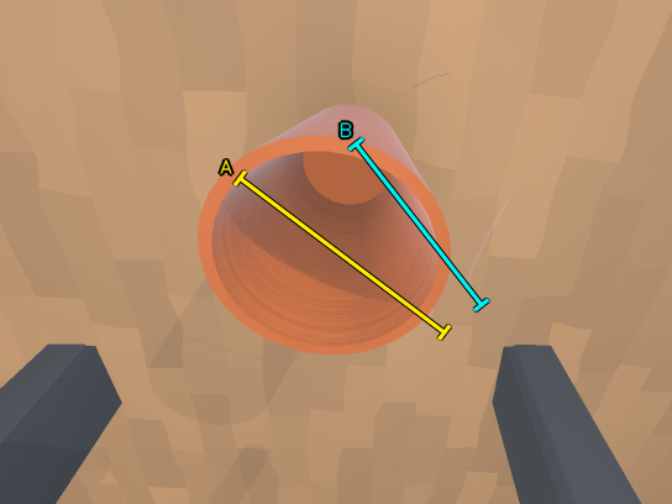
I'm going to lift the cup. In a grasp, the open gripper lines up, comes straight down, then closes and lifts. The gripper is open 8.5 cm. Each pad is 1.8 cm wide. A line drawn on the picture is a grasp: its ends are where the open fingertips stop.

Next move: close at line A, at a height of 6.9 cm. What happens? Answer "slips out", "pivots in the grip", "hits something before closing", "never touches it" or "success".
hits something before closing
